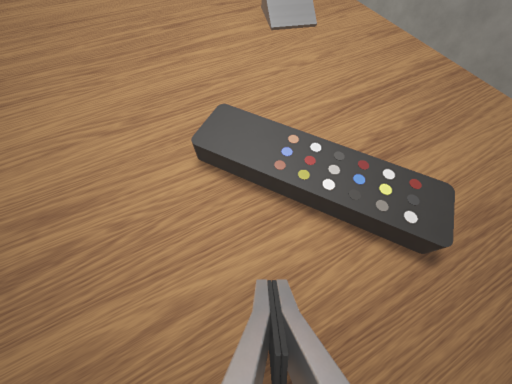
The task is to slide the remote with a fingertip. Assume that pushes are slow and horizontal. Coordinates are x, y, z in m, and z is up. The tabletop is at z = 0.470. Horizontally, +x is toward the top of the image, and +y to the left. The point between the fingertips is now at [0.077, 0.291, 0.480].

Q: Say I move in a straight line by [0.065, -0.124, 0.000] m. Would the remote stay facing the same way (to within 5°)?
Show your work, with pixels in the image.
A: The push goes from [271, 296] to [456, 186].
In the image, it goes mostly right.
The center of mass is at [312, 170].
The push's line passes below the center of mass.
Pushing right, below the center of mass, turns it counterclockwise.
Answer: No
